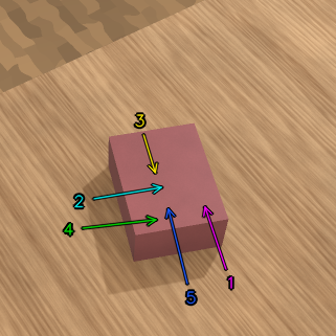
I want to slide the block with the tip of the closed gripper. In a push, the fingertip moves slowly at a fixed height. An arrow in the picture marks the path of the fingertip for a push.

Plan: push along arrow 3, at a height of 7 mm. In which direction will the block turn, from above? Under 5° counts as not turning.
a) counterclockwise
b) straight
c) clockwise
b
